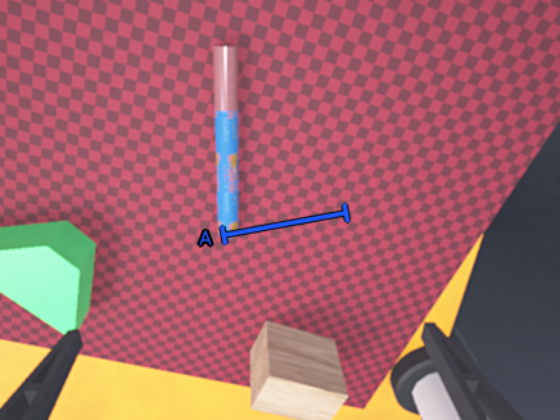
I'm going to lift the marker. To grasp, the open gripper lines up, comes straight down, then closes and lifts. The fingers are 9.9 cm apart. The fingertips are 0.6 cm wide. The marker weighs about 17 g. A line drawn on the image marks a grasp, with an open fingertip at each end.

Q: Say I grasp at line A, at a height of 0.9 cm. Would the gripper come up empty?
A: Yes.
